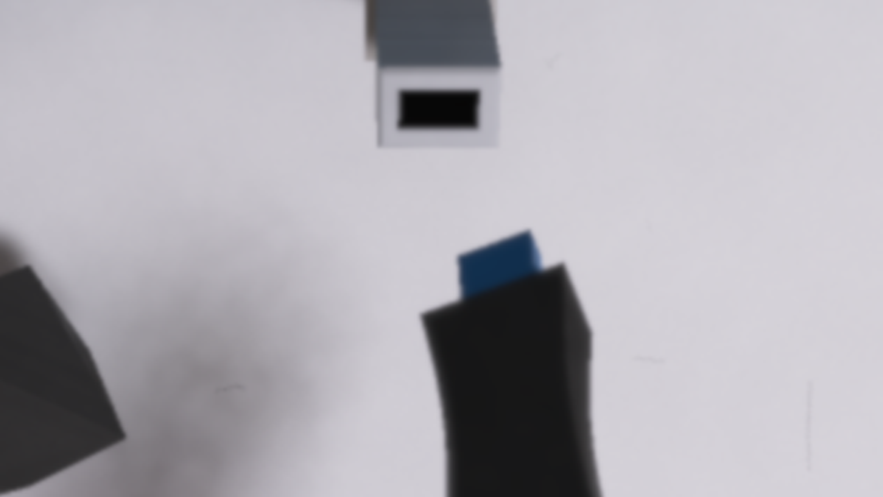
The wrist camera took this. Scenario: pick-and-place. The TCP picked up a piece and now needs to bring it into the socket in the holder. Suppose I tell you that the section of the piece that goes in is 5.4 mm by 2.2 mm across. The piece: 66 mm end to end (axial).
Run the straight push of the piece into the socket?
No. Tilt the piece's tail end 3° to the near side, pivoting on its tip. Roll it 23° clockwise, as seen from its tail end. Shift the piece 3.3 mm left. Then slide it straight in.

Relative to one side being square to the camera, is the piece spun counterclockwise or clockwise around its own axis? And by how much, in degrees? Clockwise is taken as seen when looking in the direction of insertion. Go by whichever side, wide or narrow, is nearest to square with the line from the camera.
15° counterclockwise
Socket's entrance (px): (438, 110)
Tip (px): (498, 254)
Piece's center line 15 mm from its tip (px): (511, 370)
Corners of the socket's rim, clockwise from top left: (400, 92), (476, 92), (475, 127), (400, 127)
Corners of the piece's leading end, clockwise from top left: (456, 254), (530, 227), (541, 253), (468, 280)
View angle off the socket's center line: 21°
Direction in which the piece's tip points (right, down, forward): [0.00, -0.60, 0.80]
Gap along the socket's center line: 27.4 mm
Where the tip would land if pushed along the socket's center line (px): (479, 109)
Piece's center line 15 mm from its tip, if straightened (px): (512, 358)
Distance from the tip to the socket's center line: 3.3 mm
